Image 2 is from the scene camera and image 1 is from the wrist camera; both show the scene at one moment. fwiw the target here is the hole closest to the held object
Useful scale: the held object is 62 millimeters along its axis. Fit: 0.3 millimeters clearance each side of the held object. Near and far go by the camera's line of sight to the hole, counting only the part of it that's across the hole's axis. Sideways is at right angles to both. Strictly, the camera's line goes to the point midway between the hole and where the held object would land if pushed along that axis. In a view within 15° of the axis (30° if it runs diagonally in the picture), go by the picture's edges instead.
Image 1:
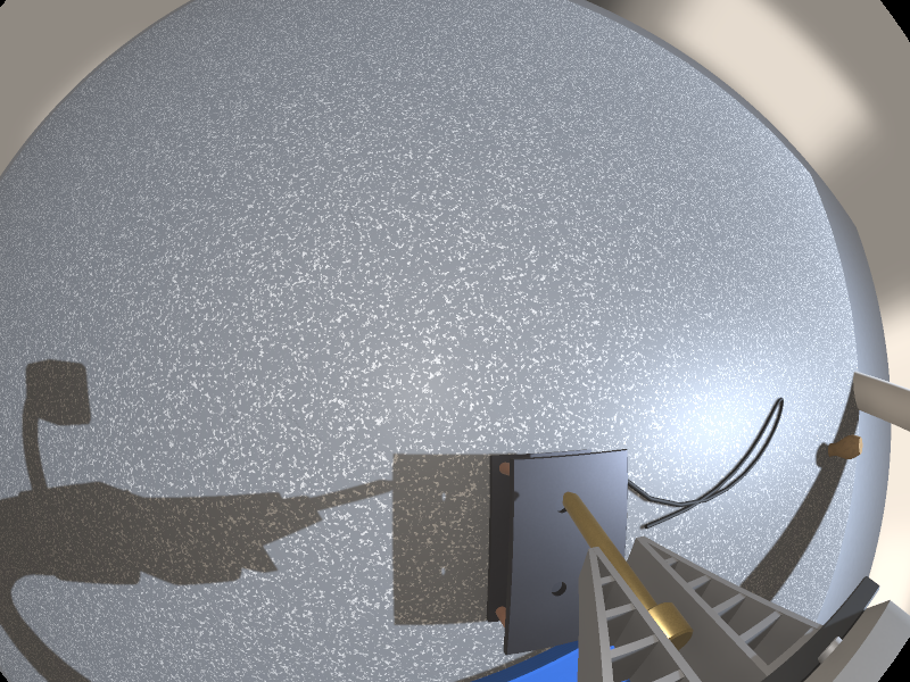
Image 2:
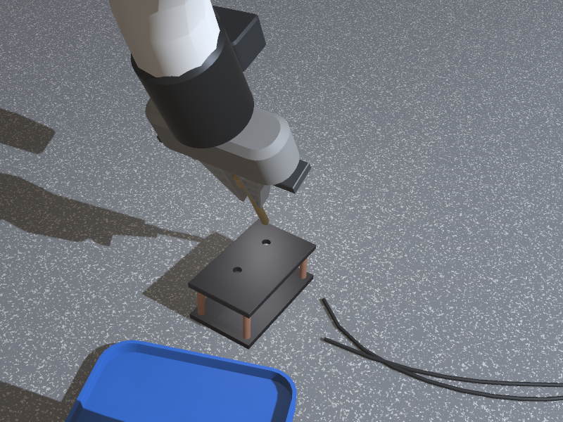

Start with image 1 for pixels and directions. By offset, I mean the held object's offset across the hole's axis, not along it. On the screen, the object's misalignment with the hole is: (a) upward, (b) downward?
(a) upward

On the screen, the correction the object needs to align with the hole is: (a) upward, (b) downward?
(b) downward

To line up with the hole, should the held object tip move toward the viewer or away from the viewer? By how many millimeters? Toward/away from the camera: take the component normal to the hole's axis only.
5.7 mm away

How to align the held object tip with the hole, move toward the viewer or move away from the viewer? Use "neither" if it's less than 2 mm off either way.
Away

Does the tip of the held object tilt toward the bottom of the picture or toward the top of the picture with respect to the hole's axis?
Up
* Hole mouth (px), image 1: (563, 504)
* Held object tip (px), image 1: (567, 495)
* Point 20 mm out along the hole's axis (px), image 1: (591, 514)
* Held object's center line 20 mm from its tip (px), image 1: (592, 532)
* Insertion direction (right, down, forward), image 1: [-0.11, 0.28, 0.95]
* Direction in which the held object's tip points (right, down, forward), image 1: [-0.06, -0.14, 0.99]
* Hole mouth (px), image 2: (266, 242)
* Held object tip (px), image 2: (266, 223)
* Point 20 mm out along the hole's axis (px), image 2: (267, 219)
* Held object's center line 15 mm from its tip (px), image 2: (260, 212)
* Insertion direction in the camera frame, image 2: [-0.04, 0.77, 0.63]
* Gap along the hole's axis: 10.9 mm
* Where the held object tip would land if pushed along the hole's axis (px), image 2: (266, 235)
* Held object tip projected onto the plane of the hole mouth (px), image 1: (553, 491)

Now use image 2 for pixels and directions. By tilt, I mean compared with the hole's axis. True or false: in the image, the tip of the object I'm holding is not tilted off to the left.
True

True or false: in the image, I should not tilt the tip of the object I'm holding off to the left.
False

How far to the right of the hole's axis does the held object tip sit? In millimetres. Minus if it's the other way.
-0.3
